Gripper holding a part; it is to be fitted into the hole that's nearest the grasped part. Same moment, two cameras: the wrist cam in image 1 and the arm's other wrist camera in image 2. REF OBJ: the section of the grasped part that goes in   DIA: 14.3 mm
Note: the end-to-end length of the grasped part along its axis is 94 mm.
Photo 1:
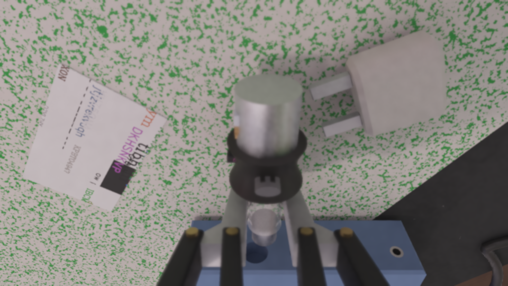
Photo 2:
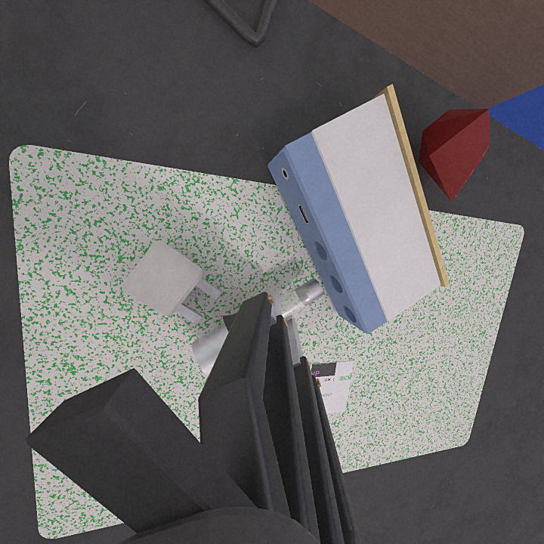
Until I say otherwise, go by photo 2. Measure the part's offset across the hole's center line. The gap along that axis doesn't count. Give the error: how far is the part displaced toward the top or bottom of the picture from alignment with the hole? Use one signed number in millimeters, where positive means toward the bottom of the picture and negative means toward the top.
-5.4 mm
